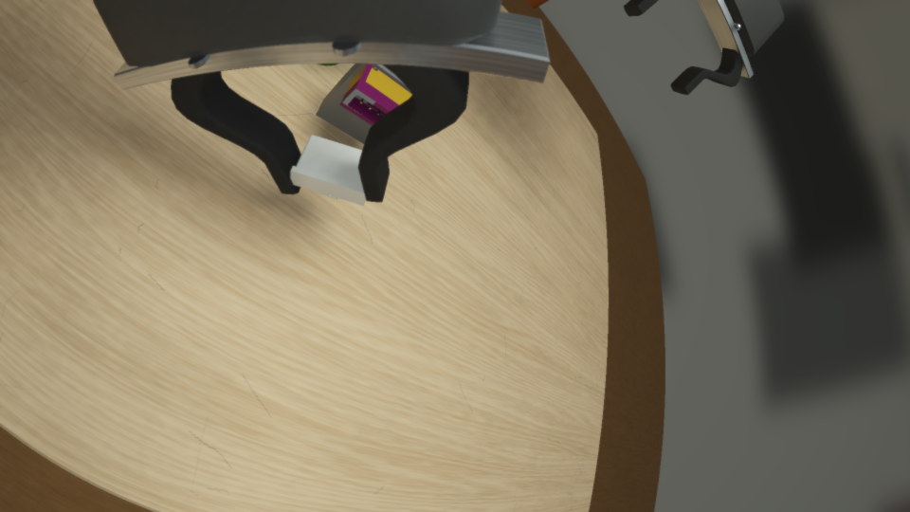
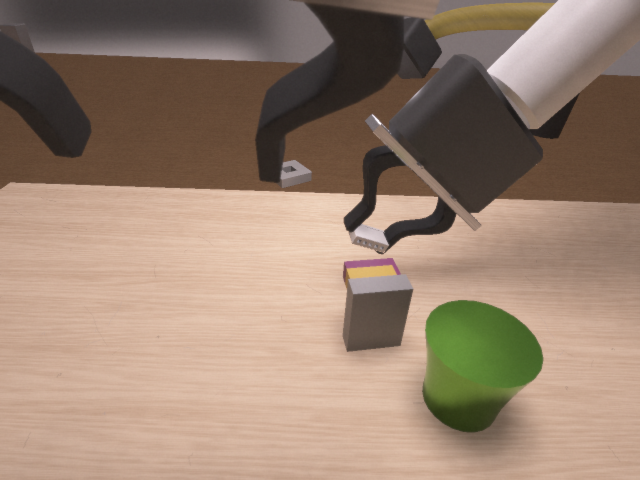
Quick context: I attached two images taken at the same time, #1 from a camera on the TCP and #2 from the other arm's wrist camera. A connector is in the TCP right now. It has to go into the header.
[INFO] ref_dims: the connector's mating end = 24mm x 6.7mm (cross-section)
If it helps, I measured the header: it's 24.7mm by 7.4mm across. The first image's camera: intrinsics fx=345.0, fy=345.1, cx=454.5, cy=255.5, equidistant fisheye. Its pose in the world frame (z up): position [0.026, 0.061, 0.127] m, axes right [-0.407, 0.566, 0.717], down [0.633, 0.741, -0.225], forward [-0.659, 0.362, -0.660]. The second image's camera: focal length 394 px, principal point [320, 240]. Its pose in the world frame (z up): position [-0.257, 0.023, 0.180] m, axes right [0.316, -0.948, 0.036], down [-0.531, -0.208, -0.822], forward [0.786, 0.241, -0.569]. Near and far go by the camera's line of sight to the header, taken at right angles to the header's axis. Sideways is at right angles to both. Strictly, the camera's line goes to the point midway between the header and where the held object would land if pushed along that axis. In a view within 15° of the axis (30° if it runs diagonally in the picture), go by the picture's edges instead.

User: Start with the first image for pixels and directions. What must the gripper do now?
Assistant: Twist the connector 22° clockwise, as seen from its rear end. Shift the connector 8 mm right and 2 mm away from the camera. Then guide it straight in.

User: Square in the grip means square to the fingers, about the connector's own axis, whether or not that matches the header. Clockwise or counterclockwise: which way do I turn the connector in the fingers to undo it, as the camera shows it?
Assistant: counterclockwise

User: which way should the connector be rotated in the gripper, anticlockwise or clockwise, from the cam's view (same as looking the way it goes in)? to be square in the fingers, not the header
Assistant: anticlockwise
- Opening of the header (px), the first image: [377, 116]
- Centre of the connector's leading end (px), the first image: [342, 150]
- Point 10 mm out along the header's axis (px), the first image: [371, 134]
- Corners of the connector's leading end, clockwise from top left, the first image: [311, 133], [378, 154], [373, 166], [309, 146]
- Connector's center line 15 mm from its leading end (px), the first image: [329, 184]
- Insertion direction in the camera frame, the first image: [0.10, -0.91, 0.41]
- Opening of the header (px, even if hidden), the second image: [367, 267]
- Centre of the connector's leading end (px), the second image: [370, 244]
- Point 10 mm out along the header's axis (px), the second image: [363, 257]
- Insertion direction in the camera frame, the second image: [0.16, 0.57, -0.81]
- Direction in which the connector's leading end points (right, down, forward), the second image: [0.13, 0.59, -0.80]
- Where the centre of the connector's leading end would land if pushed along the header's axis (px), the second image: [380, 267]
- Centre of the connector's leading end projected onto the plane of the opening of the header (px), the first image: [360, 106]
